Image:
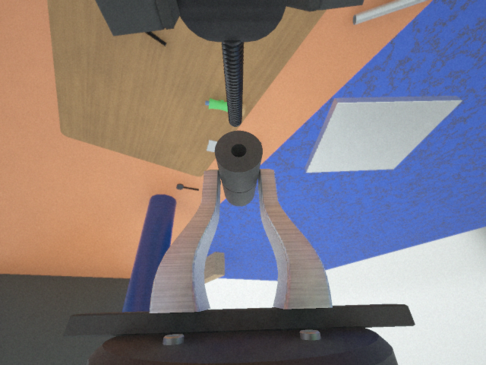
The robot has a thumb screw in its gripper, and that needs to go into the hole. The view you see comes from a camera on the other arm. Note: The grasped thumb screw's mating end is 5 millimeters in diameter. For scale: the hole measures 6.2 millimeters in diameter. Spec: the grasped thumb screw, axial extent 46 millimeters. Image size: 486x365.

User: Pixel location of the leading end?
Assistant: x=235, y=121

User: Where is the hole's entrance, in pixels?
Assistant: x=238, y=150

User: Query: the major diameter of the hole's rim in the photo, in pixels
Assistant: 15 px

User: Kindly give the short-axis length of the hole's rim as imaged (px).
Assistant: 13 px

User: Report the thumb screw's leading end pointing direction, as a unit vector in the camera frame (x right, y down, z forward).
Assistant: [-0.02, 0.25, 0.97]

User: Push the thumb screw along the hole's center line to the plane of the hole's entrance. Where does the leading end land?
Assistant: x=236, y=136

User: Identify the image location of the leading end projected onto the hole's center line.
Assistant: x=238, y=136

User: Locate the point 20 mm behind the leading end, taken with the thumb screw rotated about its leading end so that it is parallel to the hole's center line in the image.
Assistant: x=233, y=72

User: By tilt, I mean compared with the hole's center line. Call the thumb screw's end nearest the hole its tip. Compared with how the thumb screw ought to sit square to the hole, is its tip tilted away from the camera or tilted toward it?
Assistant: Away from the camera

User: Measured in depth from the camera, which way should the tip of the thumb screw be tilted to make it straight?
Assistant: Toward the camera

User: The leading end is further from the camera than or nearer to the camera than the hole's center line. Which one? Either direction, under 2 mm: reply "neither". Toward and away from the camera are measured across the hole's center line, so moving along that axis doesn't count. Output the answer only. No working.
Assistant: further

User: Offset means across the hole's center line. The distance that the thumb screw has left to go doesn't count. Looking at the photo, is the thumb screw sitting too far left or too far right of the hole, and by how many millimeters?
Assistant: Too far left, 1.0 mm
